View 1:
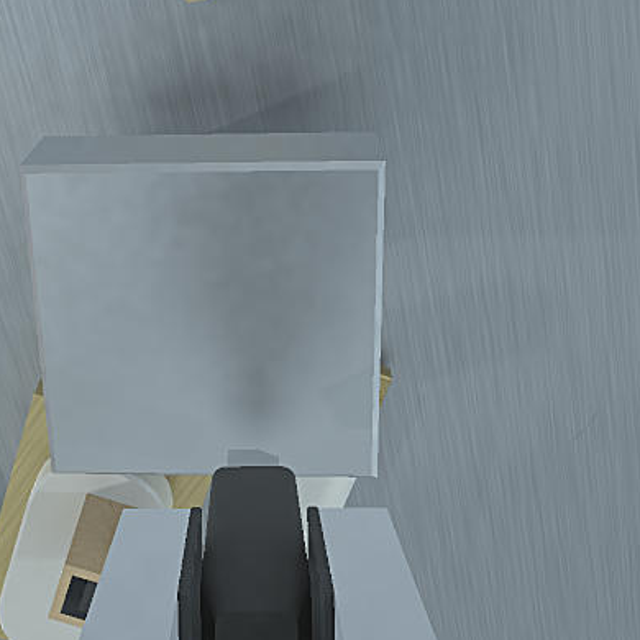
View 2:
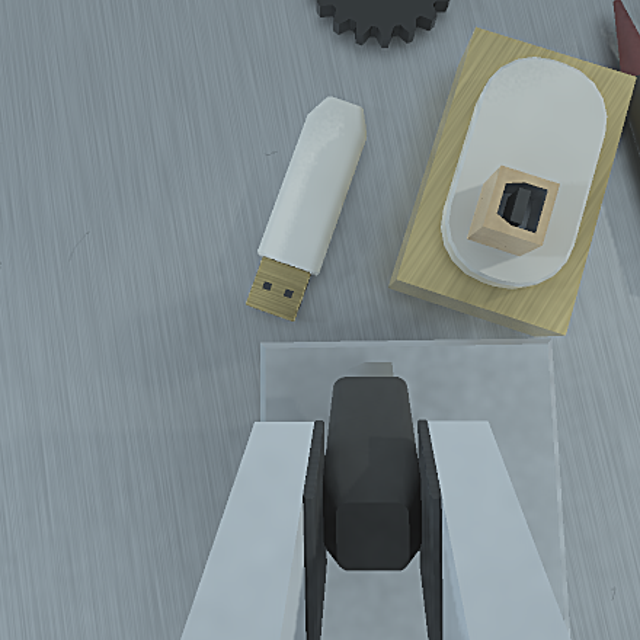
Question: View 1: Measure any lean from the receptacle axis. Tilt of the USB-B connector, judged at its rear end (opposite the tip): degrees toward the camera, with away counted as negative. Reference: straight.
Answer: 16°

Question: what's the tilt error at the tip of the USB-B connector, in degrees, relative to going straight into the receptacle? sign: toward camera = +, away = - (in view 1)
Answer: -16°

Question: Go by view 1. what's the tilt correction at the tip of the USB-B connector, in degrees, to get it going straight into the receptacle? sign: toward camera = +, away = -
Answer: +16°

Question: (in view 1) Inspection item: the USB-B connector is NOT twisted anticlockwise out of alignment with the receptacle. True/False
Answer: False

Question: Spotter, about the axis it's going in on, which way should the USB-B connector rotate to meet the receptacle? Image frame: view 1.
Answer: Clockwise

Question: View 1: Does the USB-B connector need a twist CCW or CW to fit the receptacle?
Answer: It needs a 19° twist CW.

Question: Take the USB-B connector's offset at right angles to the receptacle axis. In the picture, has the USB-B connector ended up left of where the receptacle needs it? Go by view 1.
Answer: No

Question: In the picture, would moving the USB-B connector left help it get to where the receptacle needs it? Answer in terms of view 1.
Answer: Yes

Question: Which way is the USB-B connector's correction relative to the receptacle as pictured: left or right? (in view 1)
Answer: Left

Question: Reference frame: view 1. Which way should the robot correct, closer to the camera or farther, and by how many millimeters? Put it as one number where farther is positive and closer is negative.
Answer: +36 mm
